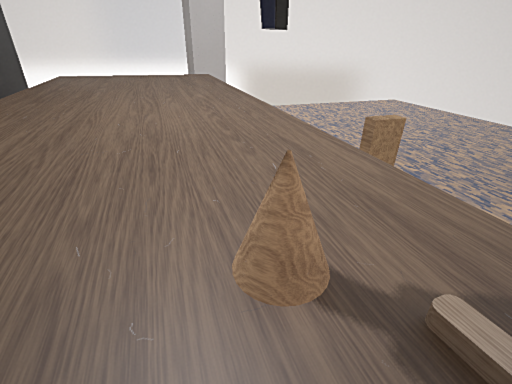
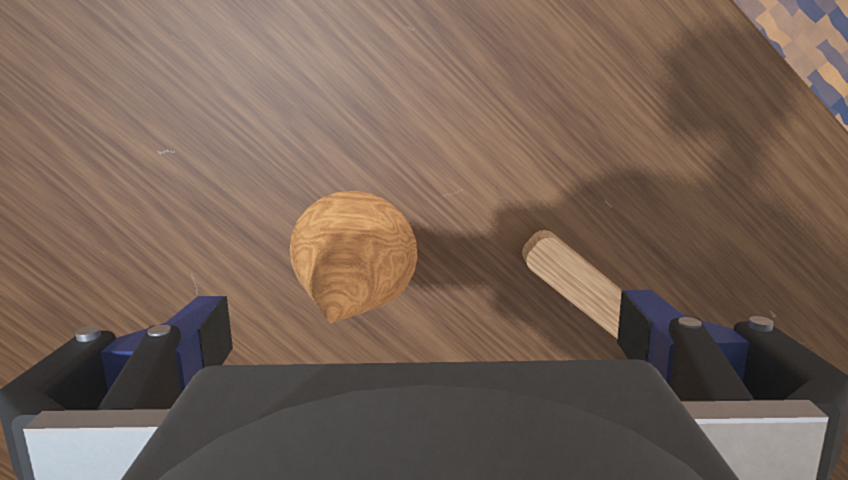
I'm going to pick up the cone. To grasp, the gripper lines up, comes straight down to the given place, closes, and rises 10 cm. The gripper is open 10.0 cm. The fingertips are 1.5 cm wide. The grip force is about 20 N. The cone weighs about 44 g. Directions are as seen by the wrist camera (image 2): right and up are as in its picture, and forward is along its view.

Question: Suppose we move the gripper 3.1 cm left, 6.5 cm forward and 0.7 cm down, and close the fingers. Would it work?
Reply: Yes
